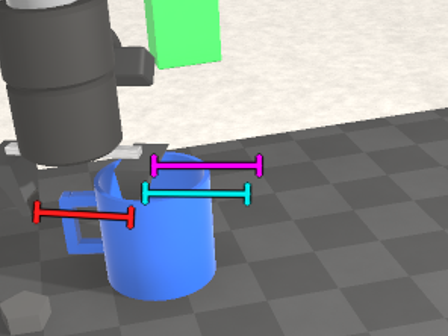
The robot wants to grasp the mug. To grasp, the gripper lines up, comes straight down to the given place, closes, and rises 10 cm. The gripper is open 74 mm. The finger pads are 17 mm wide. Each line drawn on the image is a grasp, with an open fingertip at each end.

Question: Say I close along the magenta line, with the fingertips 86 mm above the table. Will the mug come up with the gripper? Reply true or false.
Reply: false
